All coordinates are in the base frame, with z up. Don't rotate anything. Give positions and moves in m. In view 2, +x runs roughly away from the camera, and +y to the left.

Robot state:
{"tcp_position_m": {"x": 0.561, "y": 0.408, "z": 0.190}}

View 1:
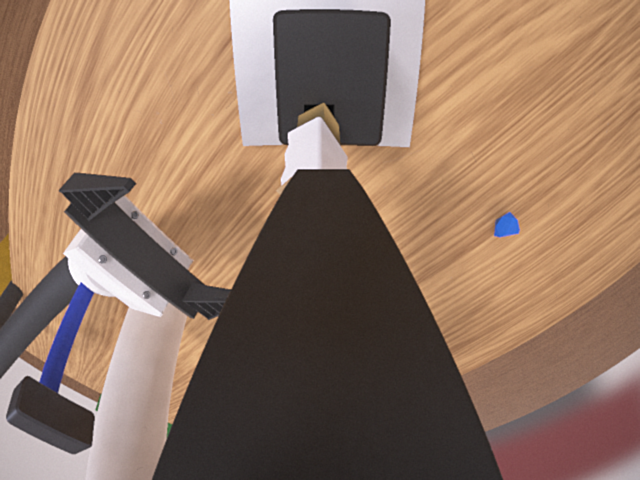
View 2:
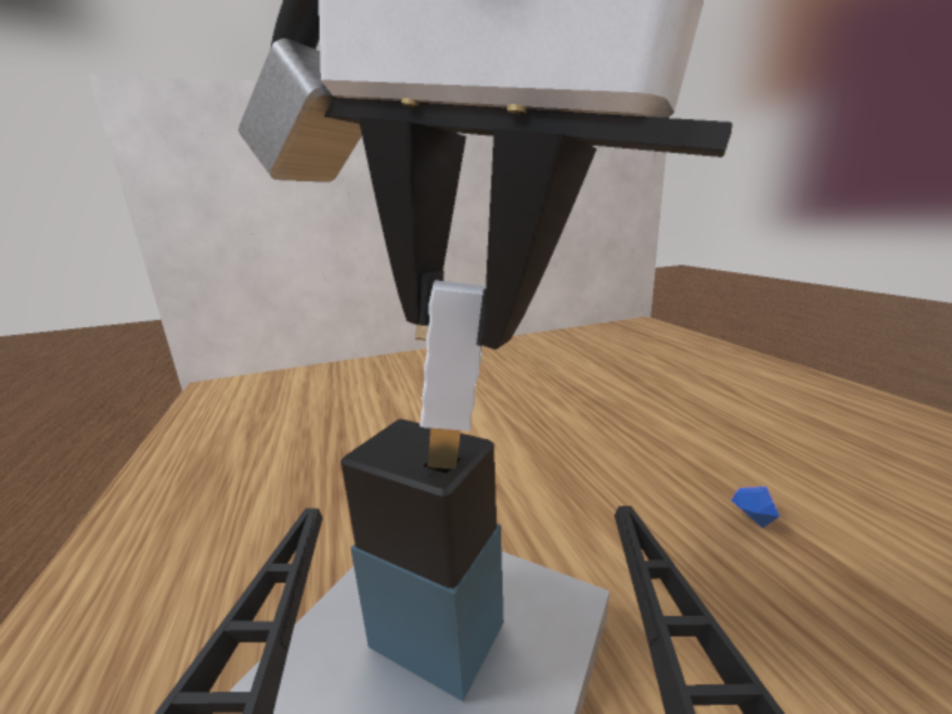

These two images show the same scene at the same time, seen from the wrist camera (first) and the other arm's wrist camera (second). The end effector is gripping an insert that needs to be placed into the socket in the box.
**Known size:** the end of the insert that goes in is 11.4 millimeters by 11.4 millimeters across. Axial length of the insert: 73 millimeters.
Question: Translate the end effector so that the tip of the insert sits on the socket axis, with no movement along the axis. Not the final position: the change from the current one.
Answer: {"x": 0.000, "y": 0.000, "z": 0.000}
